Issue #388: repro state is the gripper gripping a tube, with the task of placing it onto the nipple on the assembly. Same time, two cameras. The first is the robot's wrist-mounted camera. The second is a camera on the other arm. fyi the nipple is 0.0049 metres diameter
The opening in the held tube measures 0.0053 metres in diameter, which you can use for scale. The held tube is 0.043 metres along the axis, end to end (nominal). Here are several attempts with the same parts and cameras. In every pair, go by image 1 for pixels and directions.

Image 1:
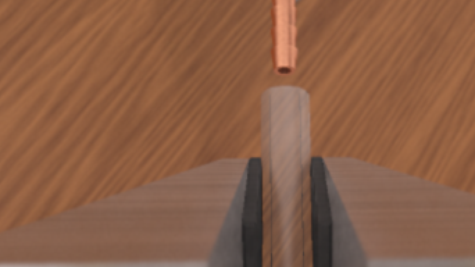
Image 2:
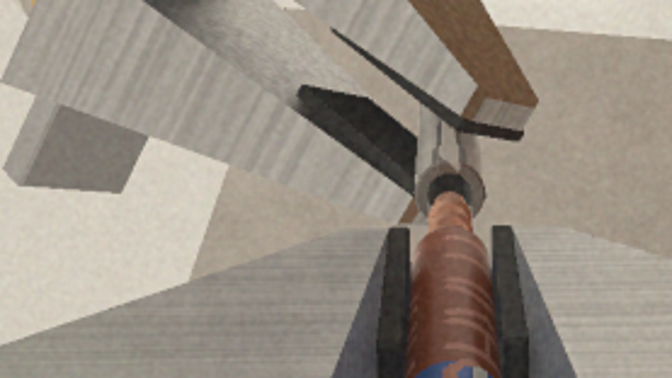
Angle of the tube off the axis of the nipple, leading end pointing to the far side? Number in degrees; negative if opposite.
0
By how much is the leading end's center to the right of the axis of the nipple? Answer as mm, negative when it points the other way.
0.0
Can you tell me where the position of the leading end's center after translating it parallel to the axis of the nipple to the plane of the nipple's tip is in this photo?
(284, 70)
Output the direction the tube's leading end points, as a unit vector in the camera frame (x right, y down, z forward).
[-0.01, -0.93, 0.37]
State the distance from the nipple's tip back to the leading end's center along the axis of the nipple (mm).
4.8

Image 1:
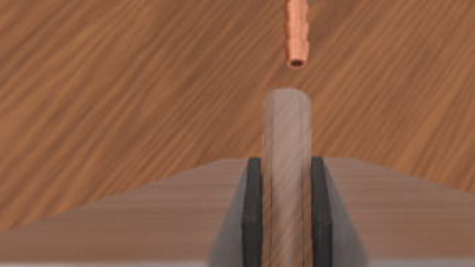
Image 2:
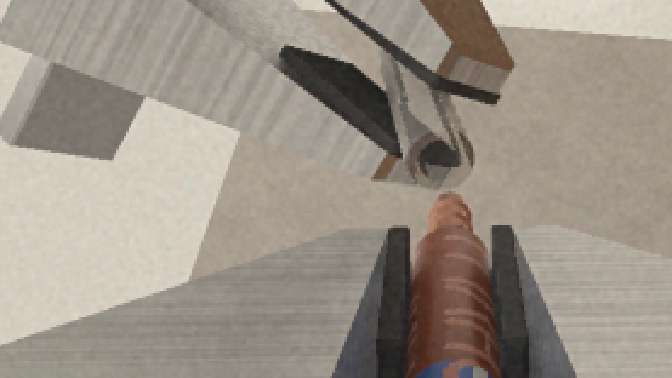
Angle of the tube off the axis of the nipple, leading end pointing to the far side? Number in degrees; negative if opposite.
8
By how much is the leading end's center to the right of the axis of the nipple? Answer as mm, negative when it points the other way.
-1.9
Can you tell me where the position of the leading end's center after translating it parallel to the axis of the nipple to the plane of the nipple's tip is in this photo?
(286, 57)
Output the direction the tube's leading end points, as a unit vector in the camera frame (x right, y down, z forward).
[0.00, -0.85, 0.52]
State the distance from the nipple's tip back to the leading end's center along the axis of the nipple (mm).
9.0

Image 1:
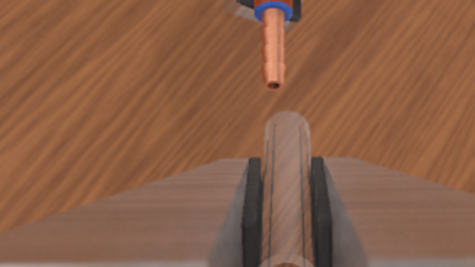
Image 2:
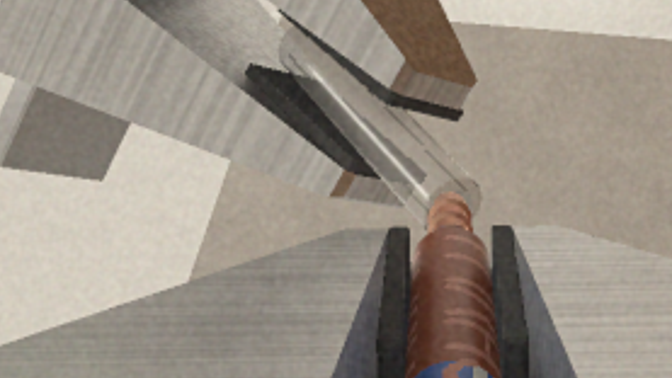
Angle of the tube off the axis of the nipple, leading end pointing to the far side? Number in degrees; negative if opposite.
35
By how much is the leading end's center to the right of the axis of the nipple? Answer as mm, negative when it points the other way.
2.5
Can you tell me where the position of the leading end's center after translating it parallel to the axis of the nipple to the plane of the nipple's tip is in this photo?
(286, 90)
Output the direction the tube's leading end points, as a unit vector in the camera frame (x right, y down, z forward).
[0.01, -0.49, 0.87]
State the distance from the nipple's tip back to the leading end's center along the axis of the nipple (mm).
8.6
